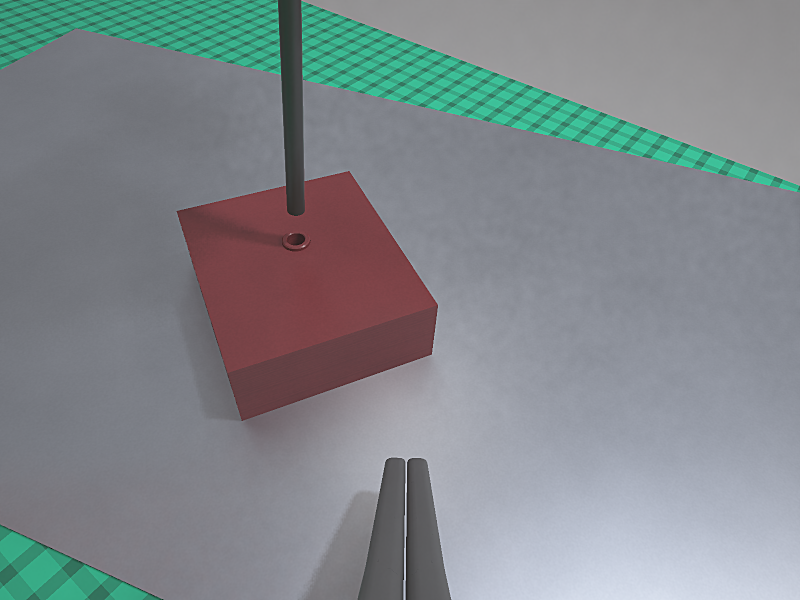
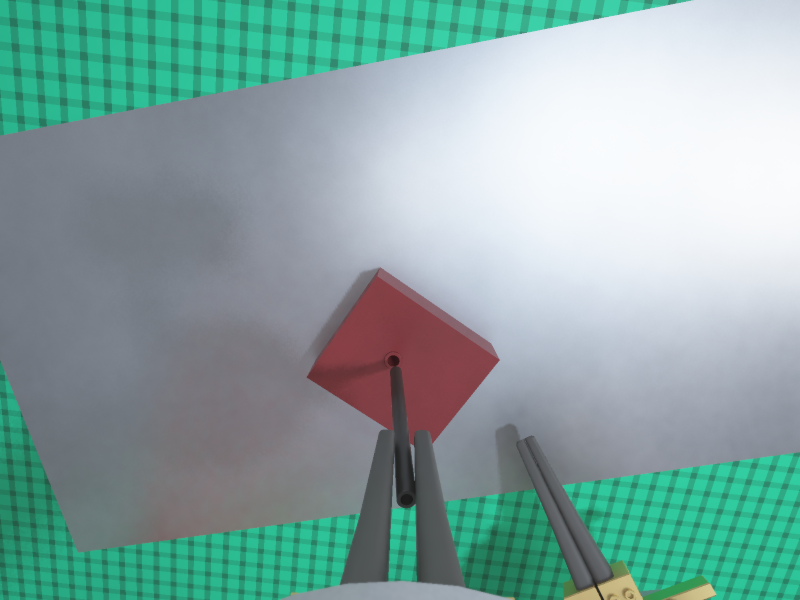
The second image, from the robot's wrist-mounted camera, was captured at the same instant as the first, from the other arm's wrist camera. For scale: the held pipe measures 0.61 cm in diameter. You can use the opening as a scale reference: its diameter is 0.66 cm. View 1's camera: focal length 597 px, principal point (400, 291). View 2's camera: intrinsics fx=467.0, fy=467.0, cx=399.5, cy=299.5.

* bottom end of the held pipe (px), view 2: (395, 371)
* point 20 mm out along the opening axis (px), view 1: (290, 194)
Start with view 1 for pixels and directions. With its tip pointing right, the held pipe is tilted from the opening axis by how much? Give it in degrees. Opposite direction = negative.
-4
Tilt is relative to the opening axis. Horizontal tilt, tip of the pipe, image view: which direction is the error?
Left
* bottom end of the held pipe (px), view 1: (295, 210)
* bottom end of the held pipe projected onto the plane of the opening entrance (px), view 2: (396, 361)
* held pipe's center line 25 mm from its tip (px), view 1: (294, 147)
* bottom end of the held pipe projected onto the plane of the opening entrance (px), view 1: (299, 240)
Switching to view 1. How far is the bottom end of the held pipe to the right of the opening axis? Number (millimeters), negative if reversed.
1.2
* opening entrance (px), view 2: (393, 361)
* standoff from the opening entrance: 14.2 mm
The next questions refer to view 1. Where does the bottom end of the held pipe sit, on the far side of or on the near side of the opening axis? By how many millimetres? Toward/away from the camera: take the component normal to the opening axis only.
1.4 mm to the near side
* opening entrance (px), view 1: (295, 238)
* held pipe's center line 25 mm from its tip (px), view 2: (397, 391)
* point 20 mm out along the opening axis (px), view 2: (392, 375)
